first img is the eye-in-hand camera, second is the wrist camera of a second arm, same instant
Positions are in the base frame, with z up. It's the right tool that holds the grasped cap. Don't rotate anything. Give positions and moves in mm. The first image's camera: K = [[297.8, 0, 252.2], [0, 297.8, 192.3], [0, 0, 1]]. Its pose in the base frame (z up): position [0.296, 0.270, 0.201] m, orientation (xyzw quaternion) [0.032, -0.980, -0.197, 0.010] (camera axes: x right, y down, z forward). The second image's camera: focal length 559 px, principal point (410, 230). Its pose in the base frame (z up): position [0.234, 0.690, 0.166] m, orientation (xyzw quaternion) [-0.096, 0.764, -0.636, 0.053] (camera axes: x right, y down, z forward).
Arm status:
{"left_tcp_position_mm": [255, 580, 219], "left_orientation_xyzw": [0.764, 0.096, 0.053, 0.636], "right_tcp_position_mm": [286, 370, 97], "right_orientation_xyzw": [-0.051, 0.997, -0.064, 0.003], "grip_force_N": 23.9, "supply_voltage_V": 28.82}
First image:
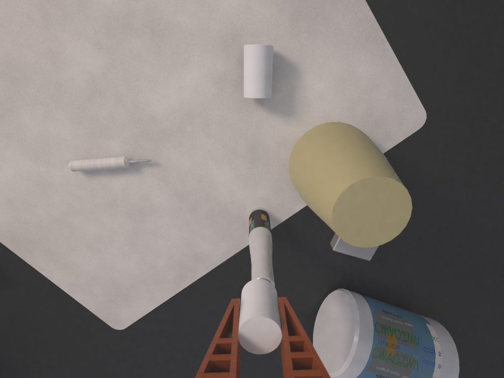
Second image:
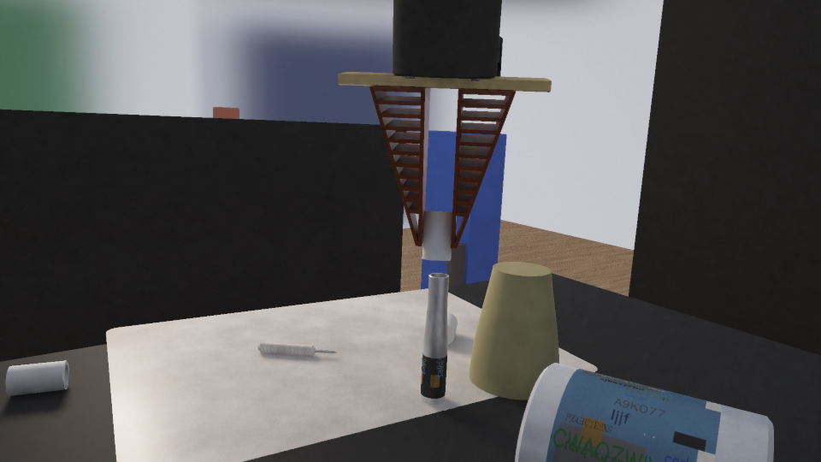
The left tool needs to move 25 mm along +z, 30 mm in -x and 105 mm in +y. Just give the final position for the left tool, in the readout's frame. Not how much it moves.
[225, 685, 244]
